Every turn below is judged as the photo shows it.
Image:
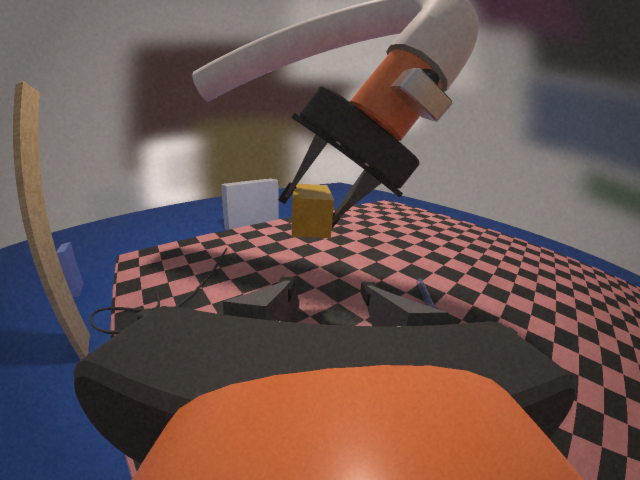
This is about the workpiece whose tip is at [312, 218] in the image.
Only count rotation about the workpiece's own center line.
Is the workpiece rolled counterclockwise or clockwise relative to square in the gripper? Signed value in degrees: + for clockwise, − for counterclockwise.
-32
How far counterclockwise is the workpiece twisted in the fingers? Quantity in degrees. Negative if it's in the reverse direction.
32
